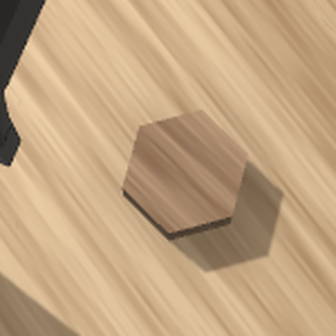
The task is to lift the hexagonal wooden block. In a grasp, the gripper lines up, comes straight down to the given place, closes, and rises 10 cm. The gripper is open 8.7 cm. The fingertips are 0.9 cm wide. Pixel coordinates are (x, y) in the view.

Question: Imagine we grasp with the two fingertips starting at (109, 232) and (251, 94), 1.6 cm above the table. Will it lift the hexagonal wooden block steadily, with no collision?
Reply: Yes.
